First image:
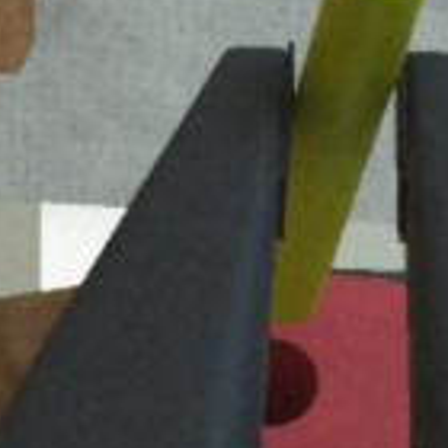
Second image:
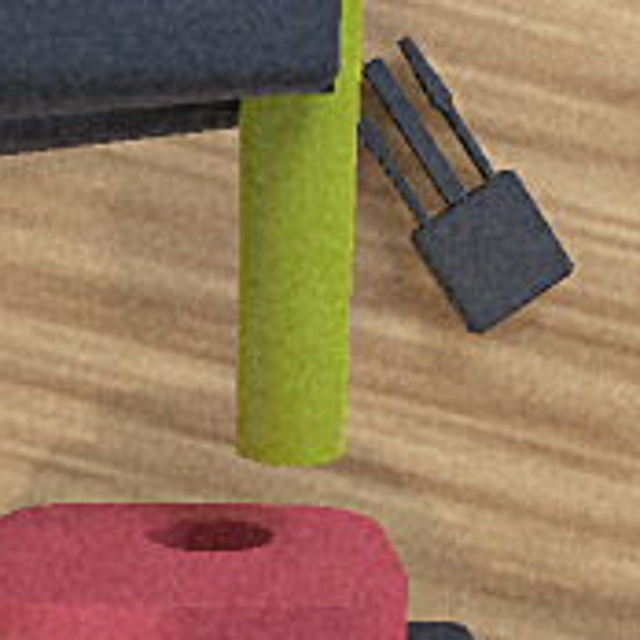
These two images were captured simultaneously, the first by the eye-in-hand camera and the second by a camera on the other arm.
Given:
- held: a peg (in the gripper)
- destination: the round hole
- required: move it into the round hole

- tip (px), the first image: (280, 290)
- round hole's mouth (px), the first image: (270, 381)
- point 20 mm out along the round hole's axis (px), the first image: (283, 273)
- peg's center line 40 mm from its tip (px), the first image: (357, 46)
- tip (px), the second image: (288, 449)
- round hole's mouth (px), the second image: (210, 535)
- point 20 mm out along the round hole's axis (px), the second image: (213, 313)
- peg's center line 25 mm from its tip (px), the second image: (297, 163)
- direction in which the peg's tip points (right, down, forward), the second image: [0.00, 0.95, 0.32]
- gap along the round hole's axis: 8.0 mm
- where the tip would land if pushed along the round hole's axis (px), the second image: (286, 536)
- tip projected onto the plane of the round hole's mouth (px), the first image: (275, 331)

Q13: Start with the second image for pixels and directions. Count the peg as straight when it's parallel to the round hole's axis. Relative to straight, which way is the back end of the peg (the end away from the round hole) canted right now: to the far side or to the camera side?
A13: Camera side

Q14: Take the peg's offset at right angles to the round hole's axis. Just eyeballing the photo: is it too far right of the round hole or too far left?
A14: It's too far right.

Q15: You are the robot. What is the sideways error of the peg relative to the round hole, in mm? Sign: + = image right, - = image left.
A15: +6.9 mm
